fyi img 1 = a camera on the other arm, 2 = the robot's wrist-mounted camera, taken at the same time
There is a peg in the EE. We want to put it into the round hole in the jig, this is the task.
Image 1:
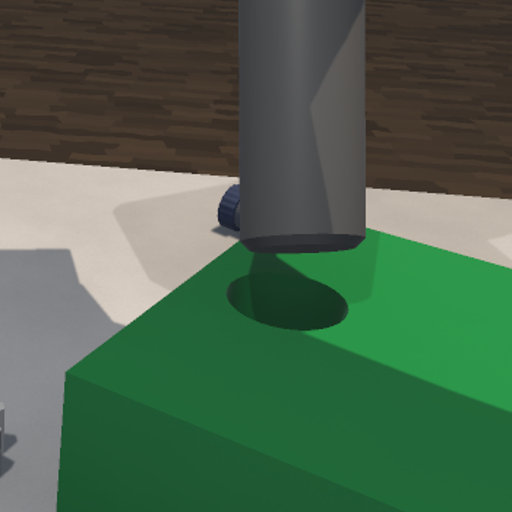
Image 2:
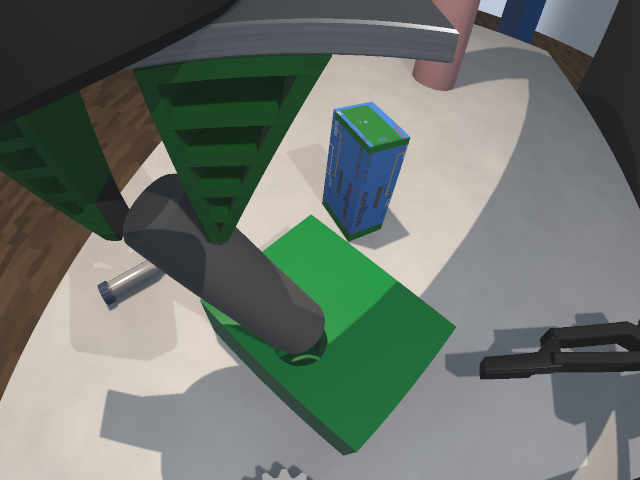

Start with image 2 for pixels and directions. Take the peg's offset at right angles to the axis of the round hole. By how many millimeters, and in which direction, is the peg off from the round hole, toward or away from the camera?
1.2 mm away from the camera
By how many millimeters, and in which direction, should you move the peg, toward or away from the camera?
1.2 mm toward the camera
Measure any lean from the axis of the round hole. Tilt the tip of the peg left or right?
Left
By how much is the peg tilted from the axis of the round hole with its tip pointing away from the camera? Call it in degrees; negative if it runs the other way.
0
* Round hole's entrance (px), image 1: [286, 299]
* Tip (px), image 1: [301, 249]
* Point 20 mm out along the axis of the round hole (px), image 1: [302, 219]
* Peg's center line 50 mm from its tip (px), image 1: [300, 22]
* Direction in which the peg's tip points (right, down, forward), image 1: [0.01, 1.00, 0.01]
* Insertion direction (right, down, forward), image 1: [-0.04, 0.85, 0.52]
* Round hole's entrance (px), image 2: [299, 339]
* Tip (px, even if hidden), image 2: [300, 327]
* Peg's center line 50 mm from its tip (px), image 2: [233, 275]
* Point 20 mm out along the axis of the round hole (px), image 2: [300, 324]
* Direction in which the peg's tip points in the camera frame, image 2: [0.45, 0.55, 0.70]
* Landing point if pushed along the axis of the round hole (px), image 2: [299, 337]
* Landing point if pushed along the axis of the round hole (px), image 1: [291, 300]
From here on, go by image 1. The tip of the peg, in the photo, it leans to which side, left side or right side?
right
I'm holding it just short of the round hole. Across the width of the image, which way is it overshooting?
To the right.
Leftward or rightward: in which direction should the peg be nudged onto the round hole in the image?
Leftward
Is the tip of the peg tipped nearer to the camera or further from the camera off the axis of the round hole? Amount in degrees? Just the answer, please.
Nearer, 29°
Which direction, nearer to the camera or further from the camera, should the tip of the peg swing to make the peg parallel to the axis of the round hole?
Further
